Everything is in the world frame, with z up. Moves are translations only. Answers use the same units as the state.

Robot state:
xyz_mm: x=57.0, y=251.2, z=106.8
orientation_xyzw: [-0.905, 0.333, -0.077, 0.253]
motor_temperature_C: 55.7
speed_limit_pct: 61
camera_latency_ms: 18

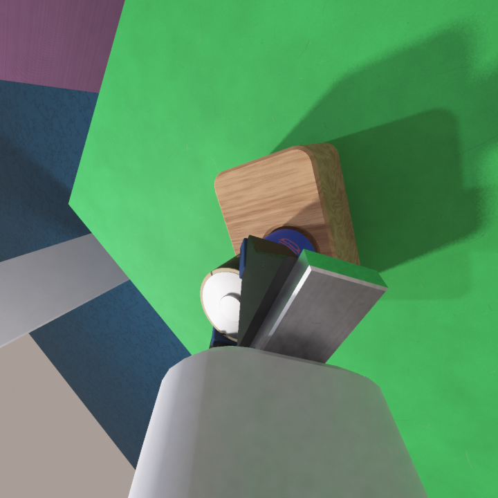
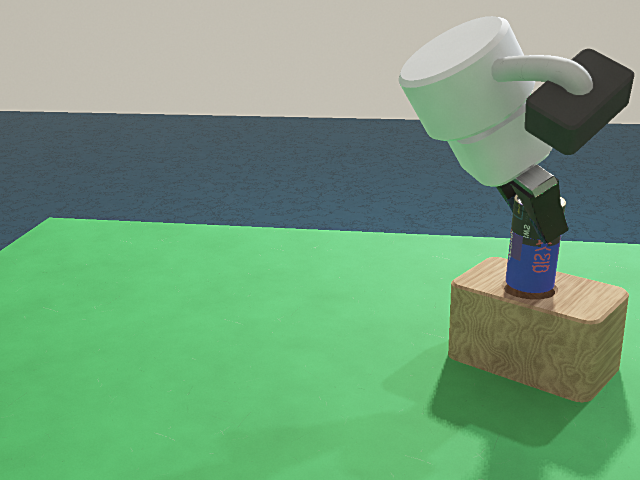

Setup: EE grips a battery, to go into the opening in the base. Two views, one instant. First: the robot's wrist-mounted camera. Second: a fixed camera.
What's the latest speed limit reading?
61%
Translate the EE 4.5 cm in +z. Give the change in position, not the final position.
x=0.0, y=0.0, z=45.0
